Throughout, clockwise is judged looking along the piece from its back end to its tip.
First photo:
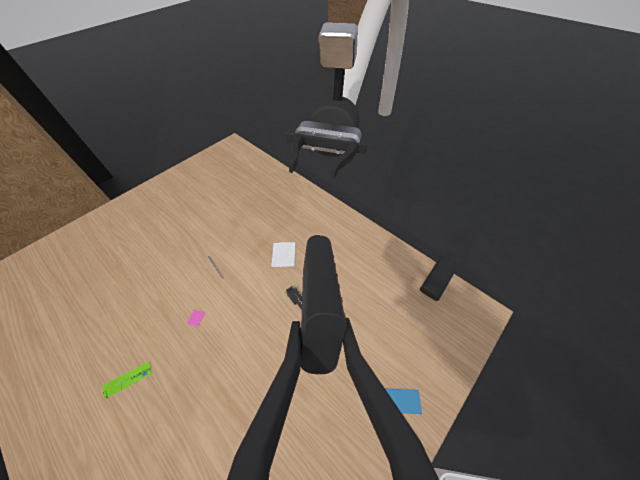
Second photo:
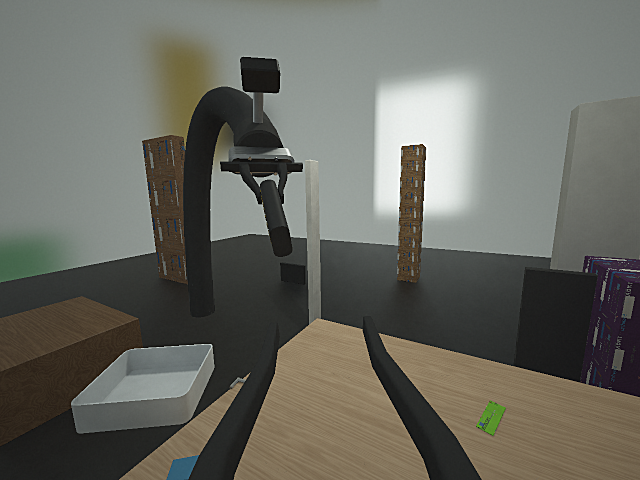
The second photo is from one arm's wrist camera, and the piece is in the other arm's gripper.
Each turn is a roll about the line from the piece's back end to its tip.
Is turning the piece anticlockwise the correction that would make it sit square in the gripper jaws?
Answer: Yes
